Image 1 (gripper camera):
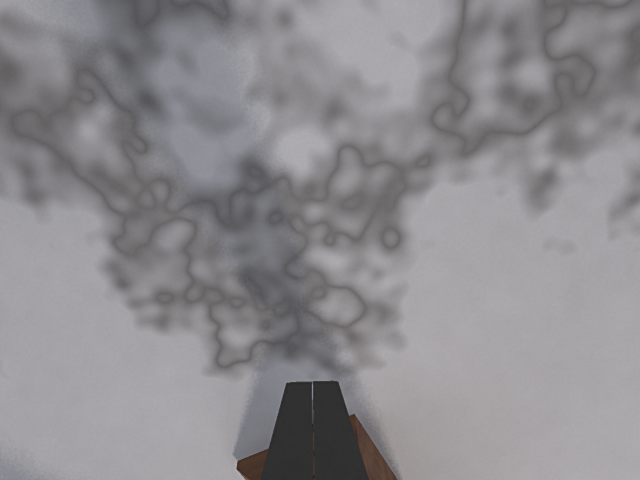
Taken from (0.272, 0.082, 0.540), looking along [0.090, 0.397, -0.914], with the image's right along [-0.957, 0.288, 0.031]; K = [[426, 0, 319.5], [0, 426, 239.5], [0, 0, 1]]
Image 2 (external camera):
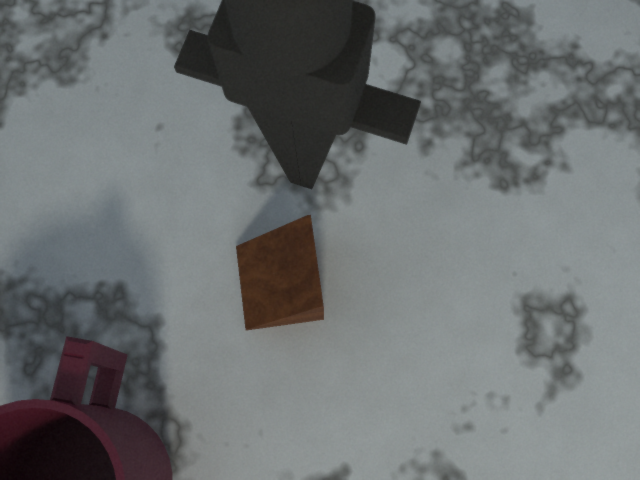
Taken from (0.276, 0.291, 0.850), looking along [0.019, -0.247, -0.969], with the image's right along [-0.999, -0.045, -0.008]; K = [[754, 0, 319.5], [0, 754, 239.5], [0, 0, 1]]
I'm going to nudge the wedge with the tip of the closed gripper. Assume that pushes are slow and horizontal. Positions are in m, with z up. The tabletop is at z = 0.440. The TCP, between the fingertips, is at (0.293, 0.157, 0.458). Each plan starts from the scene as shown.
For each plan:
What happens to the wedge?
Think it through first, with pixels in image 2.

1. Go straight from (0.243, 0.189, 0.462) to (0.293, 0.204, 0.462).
Center of mass: (289, 275)
Path: (396, 236) to (301, 261)
Looking along the push, its line passes 0.005 m right of the center of mass.
Pushing on the right turns it counterclockwise.
Answer: It slides, and turns counterclockwise by about 20° (seen from above).

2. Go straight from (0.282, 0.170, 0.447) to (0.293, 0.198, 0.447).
Center of mass: (289, 275)
Path: (325, 207) to (301, 256)
The line of the push goes through the center of mass.
That leaves almost no lever to turn it.
Answer: It slides along with almost no turn.
